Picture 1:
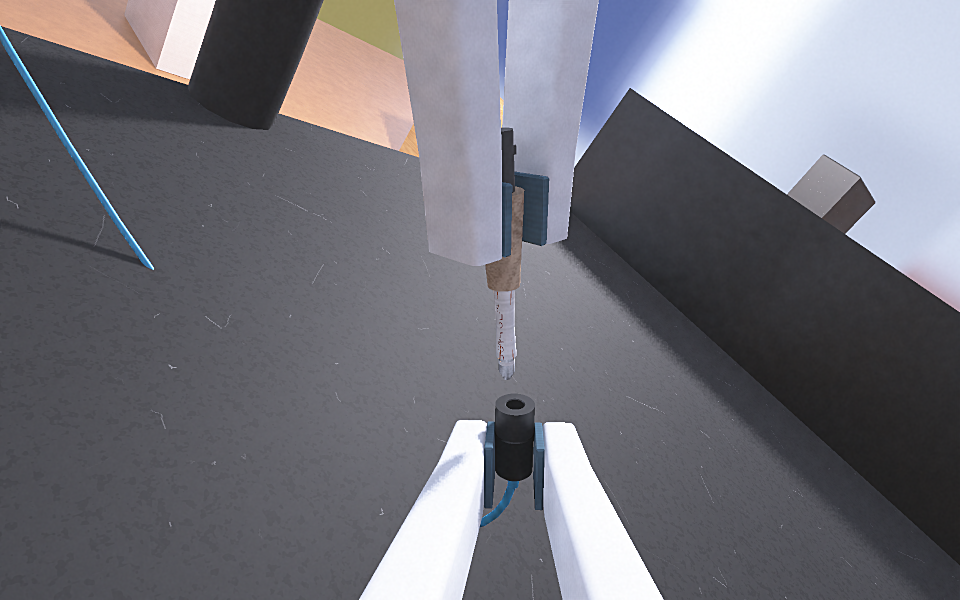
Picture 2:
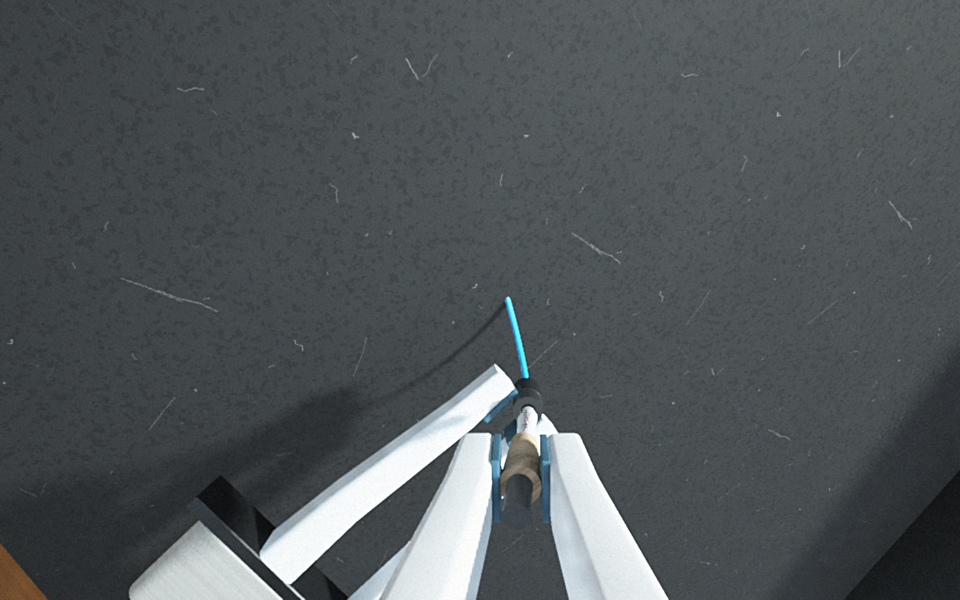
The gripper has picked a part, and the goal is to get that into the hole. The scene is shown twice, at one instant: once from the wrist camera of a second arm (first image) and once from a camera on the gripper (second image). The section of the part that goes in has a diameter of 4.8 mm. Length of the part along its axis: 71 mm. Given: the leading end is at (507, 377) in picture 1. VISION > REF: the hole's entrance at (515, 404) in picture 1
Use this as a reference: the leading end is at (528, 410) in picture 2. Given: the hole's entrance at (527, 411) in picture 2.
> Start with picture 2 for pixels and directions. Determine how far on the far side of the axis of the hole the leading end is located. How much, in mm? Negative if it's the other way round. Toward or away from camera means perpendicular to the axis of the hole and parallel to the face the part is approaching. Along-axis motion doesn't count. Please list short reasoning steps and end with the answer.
Picture 2: leading end at (528, 410), hole at (527, 411)
Picture 1: leading end at (507, 377), hole at (515, 404)
Let g be the gap along the axis, d the offset away from picture 2's camera, and s the offset to the right in picture 2
s ≈ 0.2 mm
In picture 2 it looks -0.4 mm out along the axis: 0.38 g + 0.93 d = -0.4
In picture 1 it looks 7.6 mm out along the axis: 0.84 g - 0.34 d + 0.42 s = 7.6
Solving: g = 7.5 mm, d = -3.5 mm
Answer: -3.5
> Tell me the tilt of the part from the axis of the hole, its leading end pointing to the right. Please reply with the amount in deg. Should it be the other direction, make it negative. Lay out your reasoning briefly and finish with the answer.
Leading end at (528, 410)
50 mm back along its center line: (520, 475)
If it were straight, that would be at (531, 476)
The difference has a component of 11.0 px to the left
At about 3.47 px/mm, that's 11.0 / 3.47 = 3.2 mm
Its tail end leans asin(3.2 / 50) = 4° that way, so its leading end points to the right
Answer: +4
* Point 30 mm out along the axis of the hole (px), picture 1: (517, 310)
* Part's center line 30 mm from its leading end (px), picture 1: (503, 284)
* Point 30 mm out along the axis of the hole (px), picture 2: (529, 445)
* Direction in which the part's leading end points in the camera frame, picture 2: [0.13, -0.19, 0.97]
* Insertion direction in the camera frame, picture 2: [0.06, -0.19, 0.98]
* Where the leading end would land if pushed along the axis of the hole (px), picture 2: (527, 402)
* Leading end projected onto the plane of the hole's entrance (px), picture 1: (506, 399)
